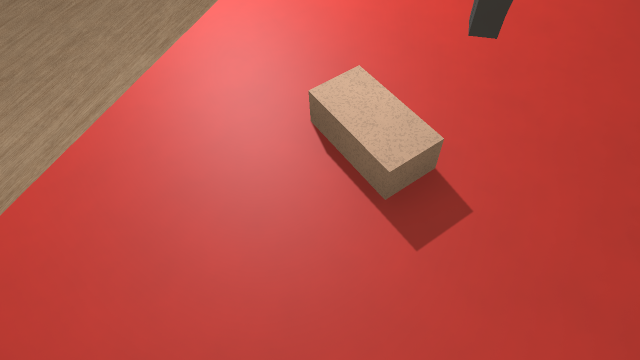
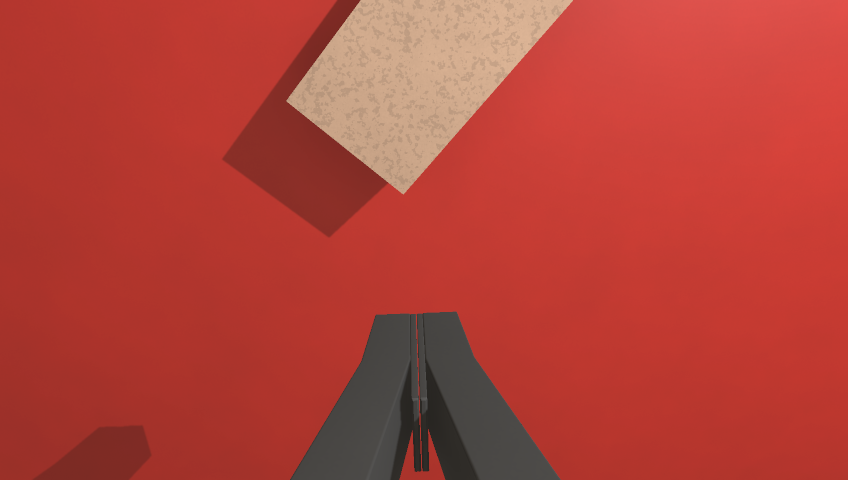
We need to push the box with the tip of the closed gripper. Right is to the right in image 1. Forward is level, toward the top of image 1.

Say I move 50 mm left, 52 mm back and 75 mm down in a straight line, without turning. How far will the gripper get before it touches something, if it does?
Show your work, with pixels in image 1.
Path of the gripper's tip: (482, 28) to (402, 161)
Height above the table: 150 mm to 75 mm
Nothing is in the way.
Answer: All the way
